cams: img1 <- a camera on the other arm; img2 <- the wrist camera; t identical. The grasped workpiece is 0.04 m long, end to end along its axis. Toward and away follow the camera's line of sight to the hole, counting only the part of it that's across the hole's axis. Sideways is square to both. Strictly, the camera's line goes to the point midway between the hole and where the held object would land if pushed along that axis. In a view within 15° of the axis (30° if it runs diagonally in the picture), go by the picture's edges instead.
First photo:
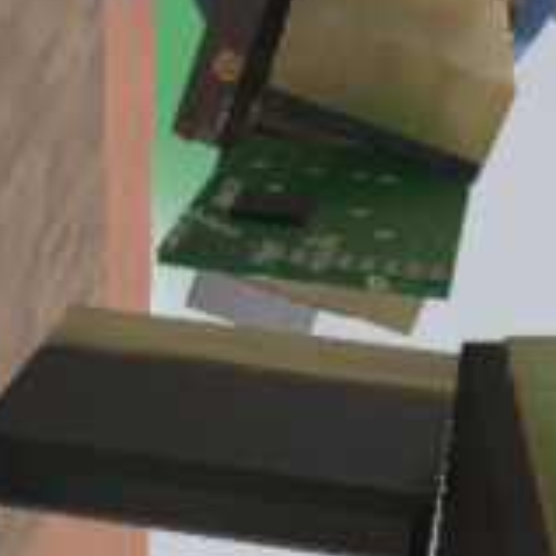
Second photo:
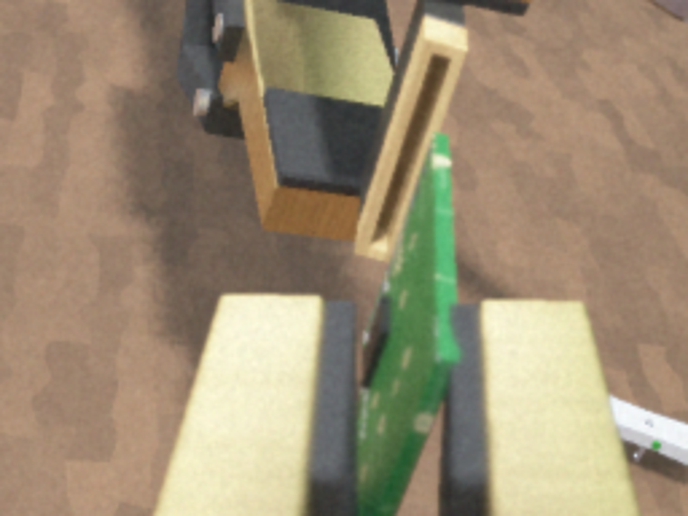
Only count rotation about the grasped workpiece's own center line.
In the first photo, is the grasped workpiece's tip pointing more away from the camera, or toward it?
Toward

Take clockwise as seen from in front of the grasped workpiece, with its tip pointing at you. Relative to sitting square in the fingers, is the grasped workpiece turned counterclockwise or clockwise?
Counterclockwise
